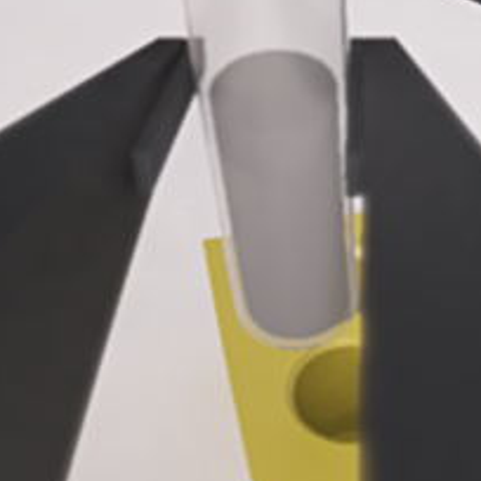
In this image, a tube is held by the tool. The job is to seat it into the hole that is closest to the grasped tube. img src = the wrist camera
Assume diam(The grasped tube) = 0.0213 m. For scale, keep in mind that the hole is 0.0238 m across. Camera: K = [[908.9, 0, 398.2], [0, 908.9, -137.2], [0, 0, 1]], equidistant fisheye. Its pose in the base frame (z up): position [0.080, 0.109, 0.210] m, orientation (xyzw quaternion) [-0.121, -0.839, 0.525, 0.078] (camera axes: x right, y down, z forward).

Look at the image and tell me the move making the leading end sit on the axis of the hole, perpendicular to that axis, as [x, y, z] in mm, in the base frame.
[-8.4, 1.5, 0.0]
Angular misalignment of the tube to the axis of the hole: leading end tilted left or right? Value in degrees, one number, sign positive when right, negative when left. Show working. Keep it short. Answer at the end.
Leading end at (297, 304)
50 mm back along its center line: (273, 92)
If it were straight, that would be at (273, 92)
The difference has a component of 0.1 px left
At about 7.13 px/mm, that's 0.1 / 7.13 = 0.0 mm
Its top leans asin(0.0 / 50) = 0° that way
Answer: 0
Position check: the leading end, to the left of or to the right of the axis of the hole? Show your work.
Leading end at (297, 304), hole at (351, 388)
Gap along the axis ≈ 30.9 mm
Pushed straight in, it lands at (309, 391)
Its miss has a component of 42.8 px left
Scale that way ≈ 5.03 px/mm
Offset = 42.8 / 5.03 = 8.5 mm
Answer: left
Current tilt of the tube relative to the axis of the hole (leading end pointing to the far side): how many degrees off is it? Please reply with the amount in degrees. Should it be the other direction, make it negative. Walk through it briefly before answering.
If it were straight, the tube would be seen about 37° from end-on
It's seen about 36° from end-on
Its top leans 37 - 36 = 1° to the near side, so its leading end points to the far side
Answer: 1
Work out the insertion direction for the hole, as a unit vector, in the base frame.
[0.00, 0.00, -1.00]
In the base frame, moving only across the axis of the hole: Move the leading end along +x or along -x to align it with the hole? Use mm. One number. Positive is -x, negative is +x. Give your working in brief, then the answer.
Move right ≈ 8.5 mm, along [-0.99, 0.16, 0.00]
Move to the far side ≈ -0.2 mm, along [-0.16, -0.99, 0.00]
x: 8.5 × -0.99 + -0.2 × -0.16 = -8.4 mm
Answer: 8.4
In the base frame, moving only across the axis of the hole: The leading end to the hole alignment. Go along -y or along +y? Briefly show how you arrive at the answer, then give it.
Move right ≈ 8.5 mm, along [-0.99, 0.16, 0.00]
Move to the far side ≈ -0.2 mm, along [-0.16, -0.99, 0.00]
y: 8.5 × 0.16 + -0.2 × -0.99 = 1.6 mm
Answer: +y
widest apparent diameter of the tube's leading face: 109 px
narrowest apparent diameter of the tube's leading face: 84 px
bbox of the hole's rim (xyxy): [292, 342, 411, 438]
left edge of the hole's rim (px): (292, 393)
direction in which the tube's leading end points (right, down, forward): [0.00, 0.90, 0.44]
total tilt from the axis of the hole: 0 degrees
